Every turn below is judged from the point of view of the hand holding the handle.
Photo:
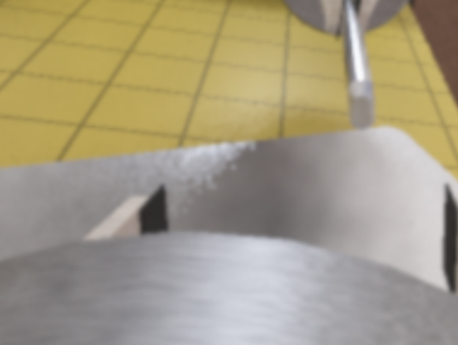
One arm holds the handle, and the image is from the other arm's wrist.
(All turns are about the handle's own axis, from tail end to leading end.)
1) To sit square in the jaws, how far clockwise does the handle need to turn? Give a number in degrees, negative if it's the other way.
-14
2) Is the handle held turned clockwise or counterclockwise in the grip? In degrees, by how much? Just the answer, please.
Clockwise, 14 deg
